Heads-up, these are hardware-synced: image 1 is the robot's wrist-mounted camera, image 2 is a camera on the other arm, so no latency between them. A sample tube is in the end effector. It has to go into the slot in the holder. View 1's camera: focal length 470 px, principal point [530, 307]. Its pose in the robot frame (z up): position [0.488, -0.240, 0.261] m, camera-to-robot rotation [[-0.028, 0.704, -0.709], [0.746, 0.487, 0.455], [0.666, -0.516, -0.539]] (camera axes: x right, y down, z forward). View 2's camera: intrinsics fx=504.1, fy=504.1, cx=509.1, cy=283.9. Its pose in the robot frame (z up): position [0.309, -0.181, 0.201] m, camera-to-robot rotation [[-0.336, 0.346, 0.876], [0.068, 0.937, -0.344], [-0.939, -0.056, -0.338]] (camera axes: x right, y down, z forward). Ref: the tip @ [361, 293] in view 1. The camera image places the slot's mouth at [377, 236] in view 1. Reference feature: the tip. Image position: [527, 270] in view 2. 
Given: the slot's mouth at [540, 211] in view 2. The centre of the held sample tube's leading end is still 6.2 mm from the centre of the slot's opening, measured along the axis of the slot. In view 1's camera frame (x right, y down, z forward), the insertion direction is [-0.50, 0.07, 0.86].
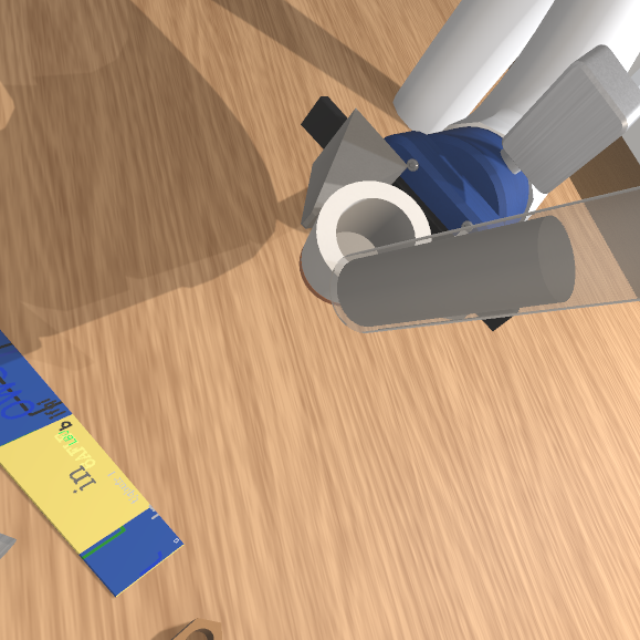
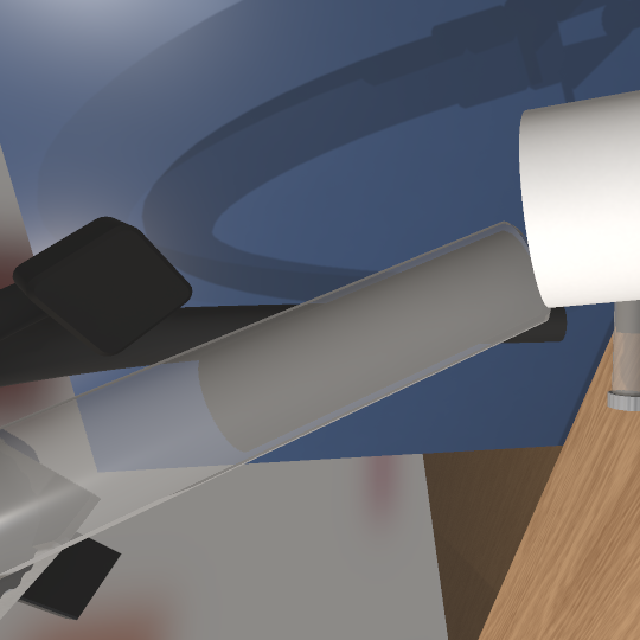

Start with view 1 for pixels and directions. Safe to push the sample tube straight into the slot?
Not yet. Swing the sample tube's tail end 31° to the left and 4° toward the bottom of the picture, pivoting on its tip. Shift the sample tube 5.2 mm to the right and 17.6 mm toward the top of the picture. Then push it straight in.
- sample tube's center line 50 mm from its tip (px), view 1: [520, 265]
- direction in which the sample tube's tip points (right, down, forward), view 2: [0.89, -0.39, 0.23]
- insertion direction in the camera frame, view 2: [0.97, -0.10, -0.22]
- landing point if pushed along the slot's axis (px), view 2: [557, 267]
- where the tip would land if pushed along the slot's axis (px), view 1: [356, 295]

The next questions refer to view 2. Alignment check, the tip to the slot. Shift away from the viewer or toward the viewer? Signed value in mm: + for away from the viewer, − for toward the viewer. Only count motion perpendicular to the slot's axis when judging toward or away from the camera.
-15.1
